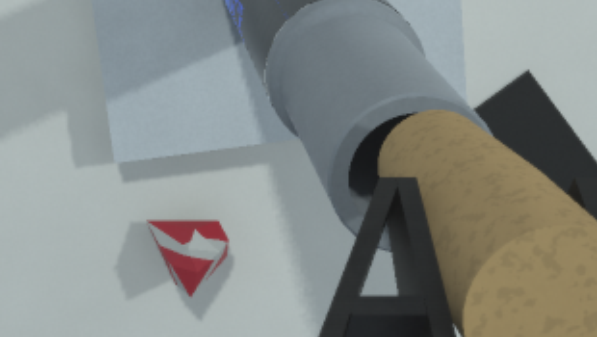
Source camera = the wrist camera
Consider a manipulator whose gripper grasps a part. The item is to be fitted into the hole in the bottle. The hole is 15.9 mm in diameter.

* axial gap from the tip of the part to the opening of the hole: 0.78 cm
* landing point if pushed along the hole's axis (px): (416, 139)
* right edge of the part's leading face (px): (487, 161)
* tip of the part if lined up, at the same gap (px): (430, 199)
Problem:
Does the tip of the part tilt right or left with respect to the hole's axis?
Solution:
left
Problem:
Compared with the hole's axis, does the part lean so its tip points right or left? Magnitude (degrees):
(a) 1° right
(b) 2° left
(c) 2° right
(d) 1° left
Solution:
b
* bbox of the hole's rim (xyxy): [348, 112, 480, 236]
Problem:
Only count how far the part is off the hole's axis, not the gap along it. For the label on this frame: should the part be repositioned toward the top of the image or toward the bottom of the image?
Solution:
Bottom
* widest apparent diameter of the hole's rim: 134 px
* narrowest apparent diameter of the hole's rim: 121 px
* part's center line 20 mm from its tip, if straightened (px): (484, 232)
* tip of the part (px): (432, 162)
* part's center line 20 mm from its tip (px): (490, 231)
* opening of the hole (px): (414, 175)
